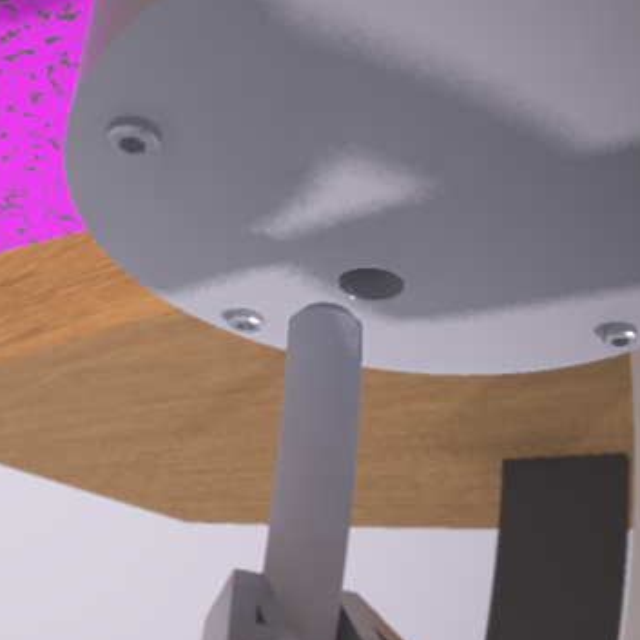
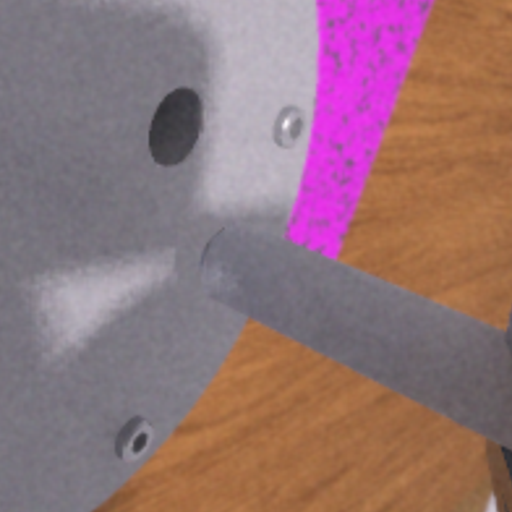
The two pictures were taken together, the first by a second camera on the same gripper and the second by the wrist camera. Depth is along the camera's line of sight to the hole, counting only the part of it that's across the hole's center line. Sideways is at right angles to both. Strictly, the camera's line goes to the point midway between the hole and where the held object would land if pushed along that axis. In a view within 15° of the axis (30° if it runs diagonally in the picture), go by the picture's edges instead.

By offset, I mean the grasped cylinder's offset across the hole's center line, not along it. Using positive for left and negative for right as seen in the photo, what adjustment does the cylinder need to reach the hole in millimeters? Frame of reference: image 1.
-6 mm

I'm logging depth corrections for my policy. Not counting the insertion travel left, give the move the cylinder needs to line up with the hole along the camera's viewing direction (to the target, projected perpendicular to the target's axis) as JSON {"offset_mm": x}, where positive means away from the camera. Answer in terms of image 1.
{"offset_mm": 11}

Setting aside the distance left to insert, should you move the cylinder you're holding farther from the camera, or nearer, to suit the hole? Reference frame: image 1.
Farther

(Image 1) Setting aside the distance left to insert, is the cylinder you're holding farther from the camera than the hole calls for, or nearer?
Nearer
